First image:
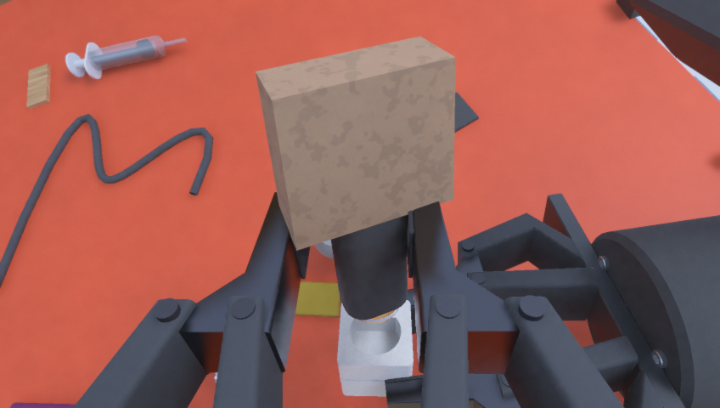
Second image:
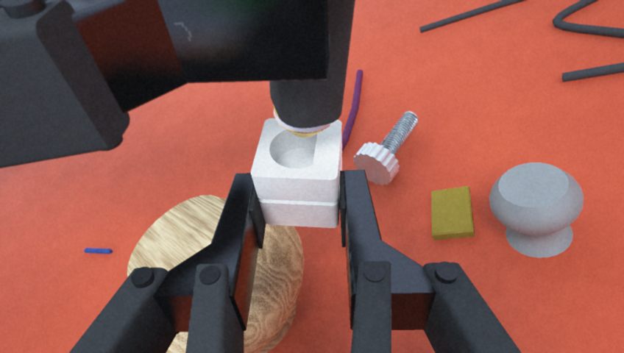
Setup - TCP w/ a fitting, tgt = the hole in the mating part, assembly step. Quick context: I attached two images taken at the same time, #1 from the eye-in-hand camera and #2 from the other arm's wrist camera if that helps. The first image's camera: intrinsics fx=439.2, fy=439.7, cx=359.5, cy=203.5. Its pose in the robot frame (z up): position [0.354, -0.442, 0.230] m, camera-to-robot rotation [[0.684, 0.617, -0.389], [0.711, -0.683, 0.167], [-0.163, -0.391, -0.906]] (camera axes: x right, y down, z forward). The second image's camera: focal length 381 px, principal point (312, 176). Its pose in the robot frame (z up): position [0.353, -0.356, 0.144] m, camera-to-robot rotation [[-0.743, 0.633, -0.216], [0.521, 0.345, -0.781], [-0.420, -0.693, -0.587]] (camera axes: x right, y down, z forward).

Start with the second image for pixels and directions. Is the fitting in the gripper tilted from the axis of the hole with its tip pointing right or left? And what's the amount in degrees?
6.1° left

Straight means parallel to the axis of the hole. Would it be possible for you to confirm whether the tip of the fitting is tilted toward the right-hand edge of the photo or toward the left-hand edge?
It is tilted toward the left-hand edge.

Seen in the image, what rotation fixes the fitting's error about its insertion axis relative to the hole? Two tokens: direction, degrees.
clockwise 24.2

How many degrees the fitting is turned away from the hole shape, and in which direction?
24.2° counterclockwise

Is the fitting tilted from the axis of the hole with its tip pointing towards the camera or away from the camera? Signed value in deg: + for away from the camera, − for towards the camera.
-0.7

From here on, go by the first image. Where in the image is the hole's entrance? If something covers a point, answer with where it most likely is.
(375, 330)

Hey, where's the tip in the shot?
(374, 312)

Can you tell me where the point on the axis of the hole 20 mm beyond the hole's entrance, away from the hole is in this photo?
(374, 294)

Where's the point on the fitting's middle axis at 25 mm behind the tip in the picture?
(370, 254)

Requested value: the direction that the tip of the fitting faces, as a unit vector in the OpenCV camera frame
[0.07, 0.78, 0.63]

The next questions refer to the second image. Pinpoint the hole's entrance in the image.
(298, 146)

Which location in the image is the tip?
(304, 128)

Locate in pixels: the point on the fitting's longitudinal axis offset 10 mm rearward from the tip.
(305, 96)

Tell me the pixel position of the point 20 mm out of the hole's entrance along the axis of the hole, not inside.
(290, 86)

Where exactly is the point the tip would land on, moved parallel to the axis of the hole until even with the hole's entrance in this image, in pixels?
(306, 146)

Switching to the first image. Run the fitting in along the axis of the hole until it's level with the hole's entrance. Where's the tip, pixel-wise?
(375, 324)
